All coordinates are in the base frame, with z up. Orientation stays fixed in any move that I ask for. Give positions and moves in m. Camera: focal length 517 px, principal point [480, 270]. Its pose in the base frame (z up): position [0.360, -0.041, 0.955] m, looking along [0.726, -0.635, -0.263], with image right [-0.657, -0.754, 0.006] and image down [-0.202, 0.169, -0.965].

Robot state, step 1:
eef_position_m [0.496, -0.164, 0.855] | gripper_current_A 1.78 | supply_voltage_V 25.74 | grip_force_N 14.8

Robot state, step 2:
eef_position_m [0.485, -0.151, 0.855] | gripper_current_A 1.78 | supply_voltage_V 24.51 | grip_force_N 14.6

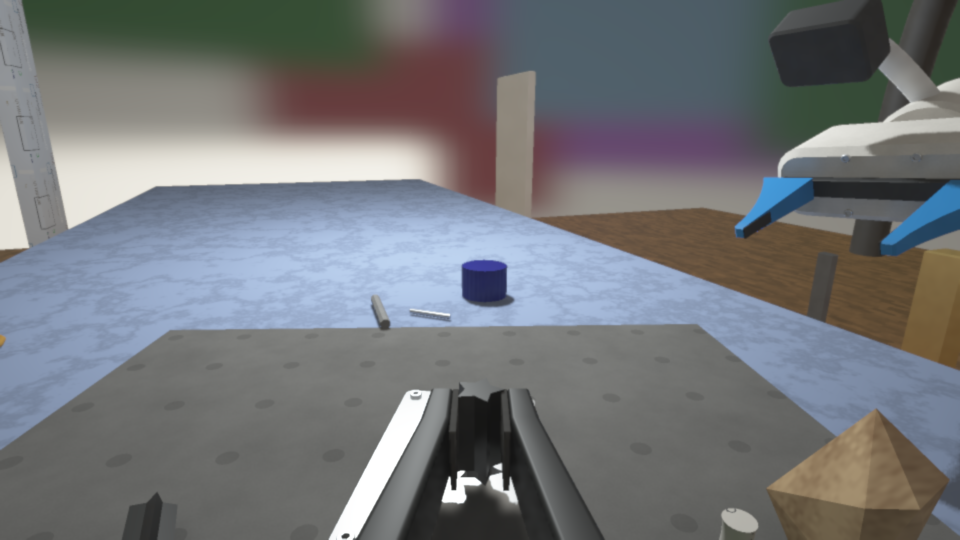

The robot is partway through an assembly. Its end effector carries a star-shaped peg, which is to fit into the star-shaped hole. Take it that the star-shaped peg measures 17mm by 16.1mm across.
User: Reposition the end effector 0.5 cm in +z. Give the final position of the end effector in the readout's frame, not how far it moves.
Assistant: [0.485, -0.151, 0.860]
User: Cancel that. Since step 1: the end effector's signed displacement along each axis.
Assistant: [-0.011, 0.013, 0.000]
